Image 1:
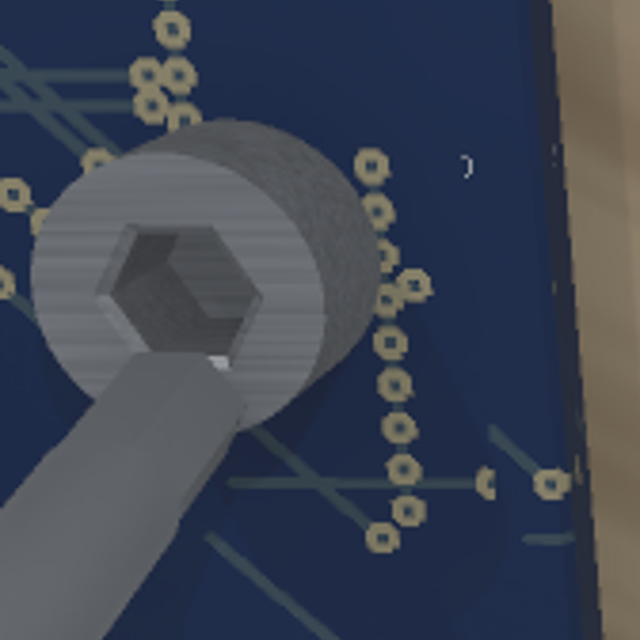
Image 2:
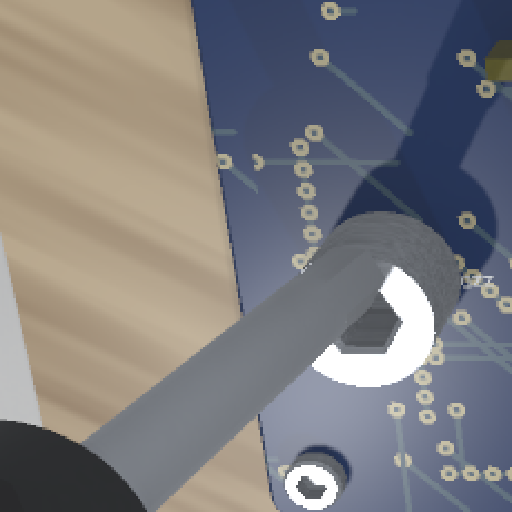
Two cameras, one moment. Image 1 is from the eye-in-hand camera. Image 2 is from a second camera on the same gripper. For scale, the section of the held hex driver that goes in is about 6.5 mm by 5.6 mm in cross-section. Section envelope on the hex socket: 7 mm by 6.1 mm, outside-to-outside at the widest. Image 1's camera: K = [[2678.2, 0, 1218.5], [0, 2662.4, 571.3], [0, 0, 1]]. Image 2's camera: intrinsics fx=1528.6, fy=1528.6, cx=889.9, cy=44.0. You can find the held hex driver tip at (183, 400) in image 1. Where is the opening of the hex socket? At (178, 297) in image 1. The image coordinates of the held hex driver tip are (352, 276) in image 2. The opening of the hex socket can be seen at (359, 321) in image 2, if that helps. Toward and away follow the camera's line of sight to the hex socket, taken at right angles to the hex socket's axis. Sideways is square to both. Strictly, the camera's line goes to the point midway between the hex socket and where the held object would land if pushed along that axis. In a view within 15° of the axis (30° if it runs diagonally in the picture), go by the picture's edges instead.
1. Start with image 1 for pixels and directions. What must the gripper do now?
Tilt the held hex driver's back end 11° toward the top of the picture, pivoting on its tip. Move the held hex driver 5.0 mm toward the top of the picture. Then slide it straight in.
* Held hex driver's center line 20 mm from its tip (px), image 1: (19, 615)
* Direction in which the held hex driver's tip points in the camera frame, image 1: [0.01, -0.51, 0.86]
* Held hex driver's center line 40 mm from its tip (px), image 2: (130, 467)
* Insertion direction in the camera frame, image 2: [0.01, -0.34, 0.94]
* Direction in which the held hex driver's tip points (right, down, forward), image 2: [0.02, -0.16, 0.99]
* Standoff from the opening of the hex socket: 0.6 mm
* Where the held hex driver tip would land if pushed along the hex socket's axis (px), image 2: (354, 273)
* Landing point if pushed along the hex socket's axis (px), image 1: (188, 397)
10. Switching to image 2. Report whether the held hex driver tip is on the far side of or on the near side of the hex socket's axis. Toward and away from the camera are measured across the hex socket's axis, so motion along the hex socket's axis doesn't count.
Near side
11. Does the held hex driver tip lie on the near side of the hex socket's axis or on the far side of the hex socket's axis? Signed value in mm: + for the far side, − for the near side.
-4.1
